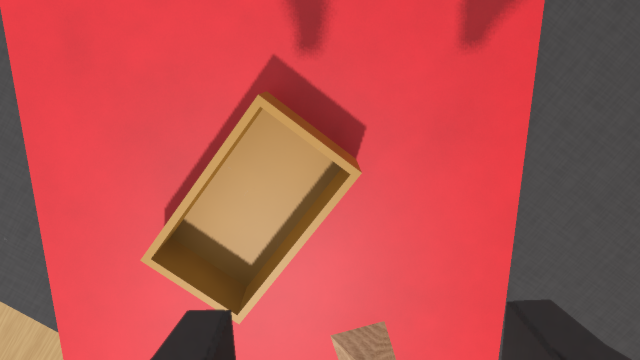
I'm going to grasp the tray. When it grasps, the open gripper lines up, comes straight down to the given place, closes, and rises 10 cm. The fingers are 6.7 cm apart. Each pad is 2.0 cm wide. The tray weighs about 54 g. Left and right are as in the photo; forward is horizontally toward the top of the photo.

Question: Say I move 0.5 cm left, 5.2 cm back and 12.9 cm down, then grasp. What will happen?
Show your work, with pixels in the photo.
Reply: Open fingertips: [274, 281] and [390, 278]
Their height above the table: 1.6 cm
Way in: a finger hits the tray at [270, 285].
Answer: A finger hits the tray on the way in.
